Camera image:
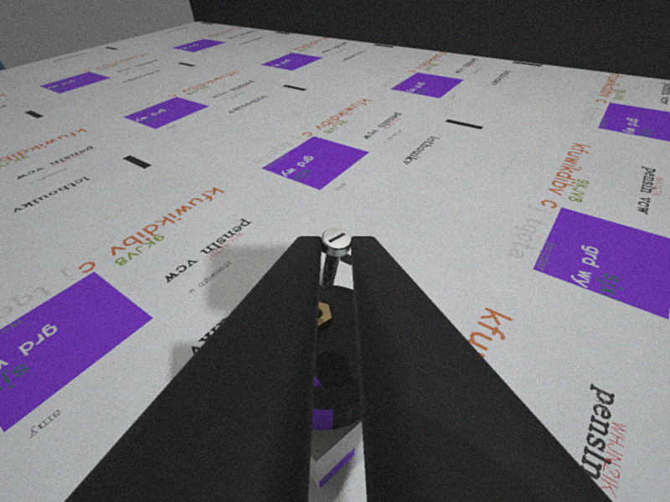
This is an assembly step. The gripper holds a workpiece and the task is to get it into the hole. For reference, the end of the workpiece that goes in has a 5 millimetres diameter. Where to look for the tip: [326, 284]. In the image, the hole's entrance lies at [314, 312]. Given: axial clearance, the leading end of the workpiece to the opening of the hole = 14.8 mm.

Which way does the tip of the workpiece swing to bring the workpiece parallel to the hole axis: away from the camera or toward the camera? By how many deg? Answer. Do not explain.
11° toward
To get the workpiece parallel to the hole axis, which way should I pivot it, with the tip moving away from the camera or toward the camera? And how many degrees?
11° toward
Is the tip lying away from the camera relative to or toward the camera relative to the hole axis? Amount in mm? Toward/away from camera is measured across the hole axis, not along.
0.5 mm away
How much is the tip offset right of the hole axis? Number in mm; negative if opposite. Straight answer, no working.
4.4
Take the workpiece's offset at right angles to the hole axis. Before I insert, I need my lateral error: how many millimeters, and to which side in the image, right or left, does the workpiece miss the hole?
4.4 mm, right
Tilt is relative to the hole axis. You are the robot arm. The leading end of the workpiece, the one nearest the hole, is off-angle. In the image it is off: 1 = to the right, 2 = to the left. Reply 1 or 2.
2
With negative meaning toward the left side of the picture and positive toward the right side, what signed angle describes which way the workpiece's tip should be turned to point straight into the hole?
+6°
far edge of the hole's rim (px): [314, 307]
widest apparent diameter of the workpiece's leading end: 13 px
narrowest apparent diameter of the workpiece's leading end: 11 px
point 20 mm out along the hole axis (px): [314, 274]
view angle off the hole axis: 42°
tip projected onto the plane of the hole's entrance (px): [326, 311]
